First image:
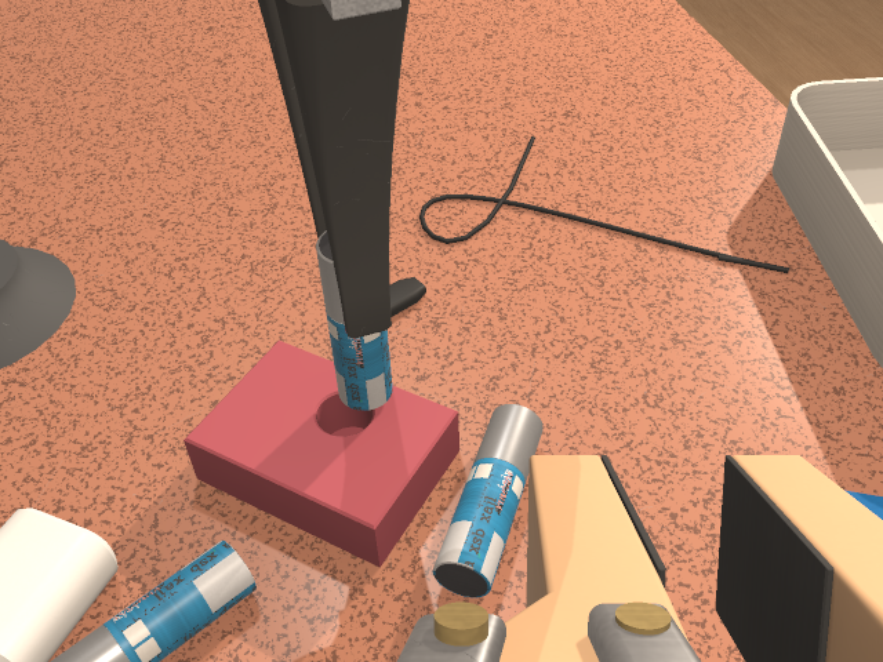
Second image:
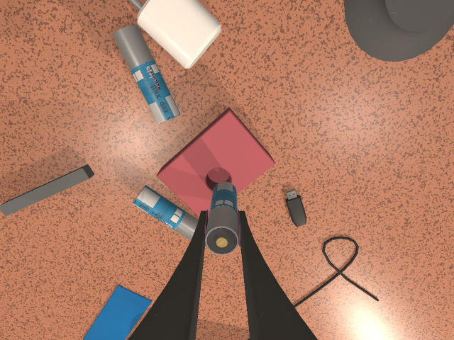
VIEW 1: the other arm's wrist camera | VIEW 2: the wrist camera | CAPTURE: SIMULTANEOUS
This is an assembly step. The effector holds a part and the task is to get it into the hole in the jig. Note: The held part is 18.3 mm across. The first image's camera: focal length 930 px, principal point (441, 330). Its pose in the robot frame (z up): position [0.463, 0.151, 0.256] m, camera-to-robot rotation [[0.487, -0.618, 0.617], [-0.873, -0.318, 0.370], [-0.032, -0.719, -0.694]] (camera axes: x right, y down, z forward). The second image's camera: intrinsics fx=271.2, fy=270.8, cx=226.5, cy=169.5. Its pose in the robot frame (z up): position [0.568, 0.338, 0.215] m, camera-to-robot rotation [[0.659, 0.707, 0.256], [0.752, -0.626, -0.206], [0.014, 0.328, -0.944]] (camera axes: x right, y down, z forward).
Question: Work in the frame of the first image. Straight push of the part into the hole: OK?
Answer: No. Shift the part 8.1 mm left and 6.1 mm closer to the camera. Then push it straight in.
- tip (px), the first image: (365, 390)
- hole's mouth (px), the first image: (344, 412)
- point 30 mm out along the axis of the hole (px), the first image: (334, 349)
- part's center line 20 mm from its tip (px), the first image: (360, 349)
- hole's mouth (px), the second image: (218, 180)
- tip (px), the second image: (224, 192)
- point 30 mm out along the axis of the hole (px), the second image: (217, 196)
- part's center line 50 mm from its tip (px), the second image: (222, 226)
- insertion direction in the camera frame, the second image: [-0.01, -0.33, 0.94]
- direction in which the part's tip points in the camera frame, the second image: [0.02, -0.33, 0.94]
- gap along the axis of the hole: 2.6 mm
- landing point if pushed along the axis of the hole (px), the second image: (224, 191)
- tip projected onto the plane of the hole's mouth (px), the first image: (366, 395)
